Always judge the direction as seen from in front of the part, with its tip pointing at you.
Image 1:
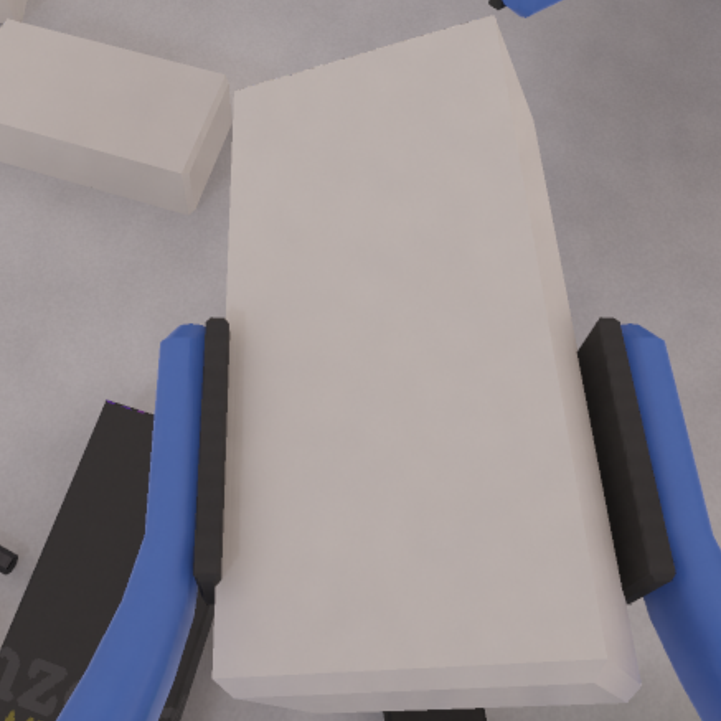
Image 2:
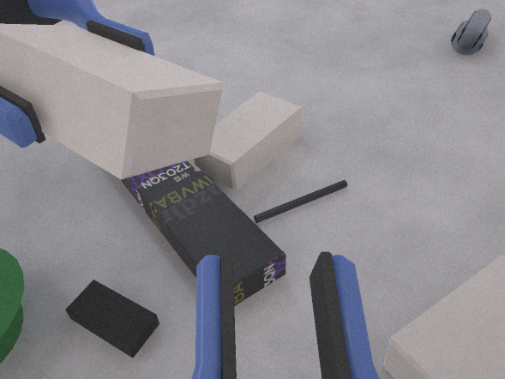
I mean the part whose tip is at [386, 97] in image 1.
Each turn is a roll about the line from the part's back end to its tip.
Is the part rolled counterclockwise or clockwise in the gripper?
Clockwise
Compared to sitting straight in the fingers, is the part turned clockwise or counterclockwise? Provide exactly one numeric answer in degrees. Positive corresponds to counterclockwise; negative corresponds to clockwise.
-24.4
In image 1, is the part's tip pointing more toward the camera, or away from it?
Away
